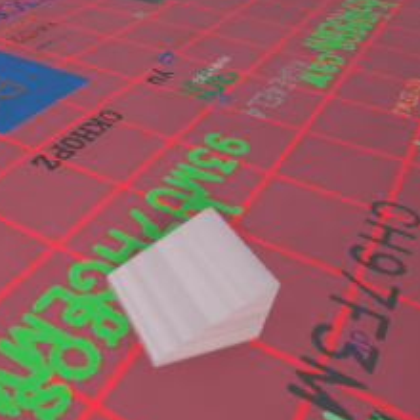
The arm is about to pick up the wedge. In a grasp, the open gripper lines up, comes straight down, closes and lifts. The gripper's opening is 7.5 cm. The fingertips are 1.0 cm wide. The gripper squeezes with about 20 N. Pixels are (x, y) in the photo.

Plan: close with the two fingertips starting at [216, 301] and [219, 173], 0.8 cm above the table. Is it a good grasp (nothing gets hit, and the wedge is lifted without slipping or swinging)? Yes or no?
No
